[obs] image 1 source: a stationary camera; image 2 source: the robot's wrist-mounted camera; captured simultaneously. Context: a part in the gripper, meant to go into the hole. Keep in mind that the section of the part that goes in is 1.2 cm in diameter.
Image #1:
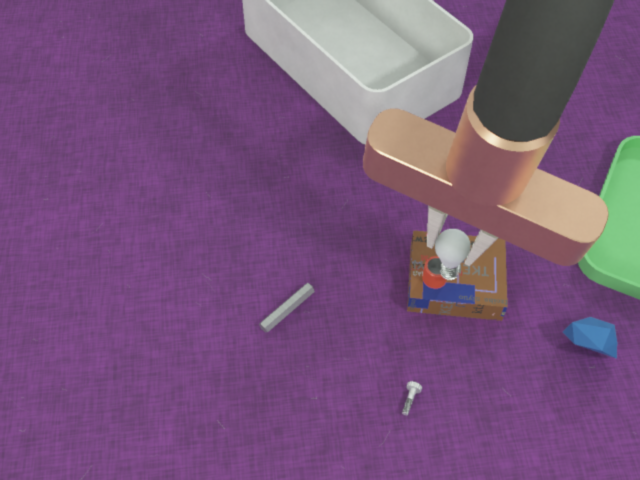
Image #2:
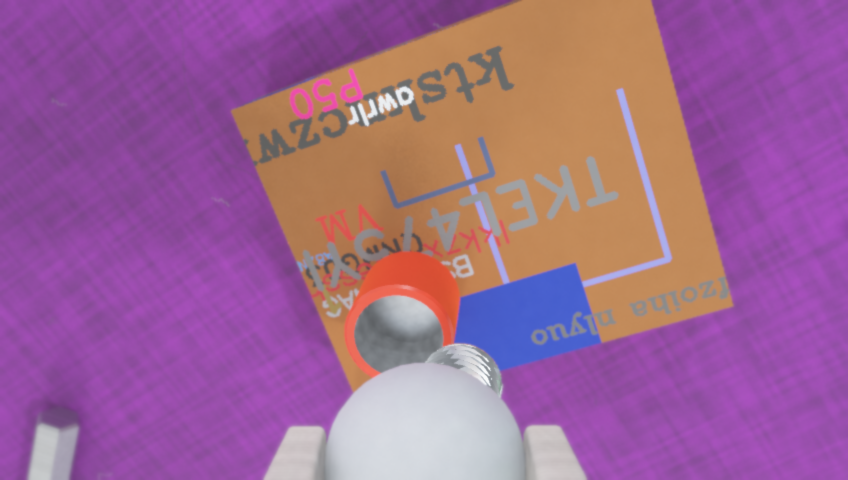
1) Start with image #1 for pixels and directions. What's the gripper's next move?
Tilt the part's tail end 4.9° right and 8.6° to the near side, pivoting on its leading end. Move the part 8.8 mm left and 6.1 mm to the far side. Then push it straight in.
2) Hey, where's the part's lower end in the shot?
(449, 273)
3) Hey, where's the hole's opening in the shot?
(437, 266)
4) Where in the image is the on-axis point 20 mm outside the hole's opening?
(441, 249)
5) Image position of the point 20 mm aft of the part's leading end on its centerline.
(451, 252)
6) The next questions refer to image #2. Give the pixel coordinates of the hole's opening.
(398, 337)
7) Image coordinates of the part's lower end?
(462, 381)
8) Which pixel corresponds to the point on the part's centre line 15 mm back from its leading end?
(442, 424)
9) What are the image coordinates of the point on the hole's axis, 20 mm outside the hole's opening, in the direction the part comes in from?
(376, 408)
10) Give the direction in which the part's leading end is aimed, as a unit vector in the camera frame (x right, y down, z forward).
[0.21, -0.18, 0.96]
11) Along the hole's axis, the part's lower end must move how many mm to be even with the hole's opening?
4.1 mm
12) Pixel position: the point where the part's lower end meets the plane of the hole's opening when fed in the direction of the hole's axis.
(463, 367)
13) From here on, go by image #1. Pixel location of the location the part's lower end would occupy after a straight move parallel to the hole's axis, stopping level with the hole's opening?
(448, 276)
